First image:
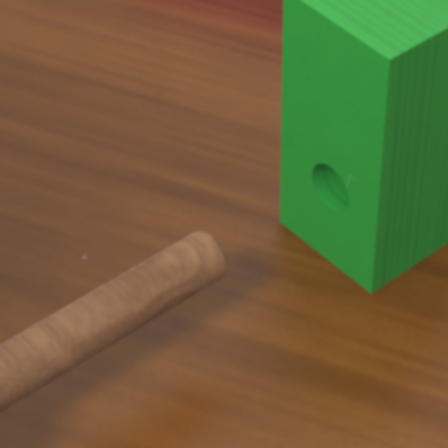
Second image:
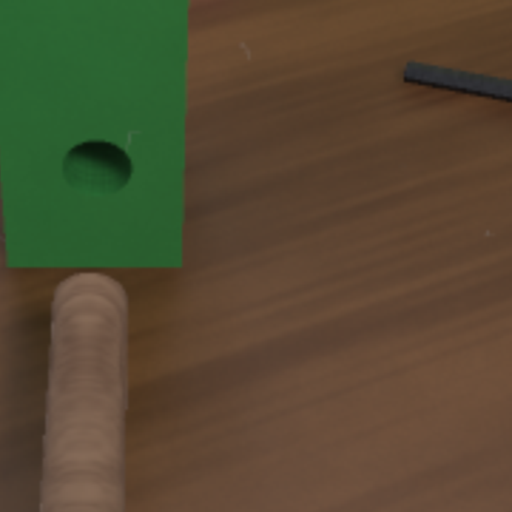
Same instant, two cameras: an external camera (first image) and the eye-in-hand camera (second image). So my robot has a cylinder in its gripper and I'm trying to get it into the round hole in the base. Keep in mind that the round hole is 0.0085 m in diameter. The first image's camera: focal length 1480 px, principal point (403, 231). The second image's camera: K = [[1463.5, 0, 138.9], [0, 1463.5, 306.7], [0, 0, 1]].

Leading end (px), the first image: (213, 252)
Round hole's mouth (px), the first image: (330, 187)
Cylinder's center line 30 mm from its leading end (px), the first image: (44, 352)
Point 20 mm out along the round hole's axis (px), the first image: (233, 245)
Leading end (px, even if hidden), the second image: (90, 296)
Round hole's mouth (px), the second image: (97, 168)
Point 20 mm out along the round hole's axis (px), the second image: (93, 278)
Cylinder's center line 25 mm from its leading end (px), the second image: (83, 471)
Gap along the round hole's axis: 23.7 mm
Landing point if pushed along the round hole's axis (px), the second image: (95, 163)
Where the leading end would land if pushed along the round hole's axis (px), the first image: (329, 182)
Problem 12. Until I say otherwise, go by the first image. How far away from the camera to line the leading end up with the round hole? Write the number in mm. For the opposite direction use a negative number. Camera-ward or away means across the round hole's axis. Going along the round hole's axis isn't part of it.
0.5
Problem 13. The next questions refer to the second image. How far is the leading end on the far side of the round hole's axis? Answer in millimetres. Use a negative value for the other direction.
-0.9
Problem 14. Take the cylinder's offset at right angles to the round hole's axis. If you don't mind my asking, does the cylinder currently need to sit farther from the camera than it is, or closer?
farther
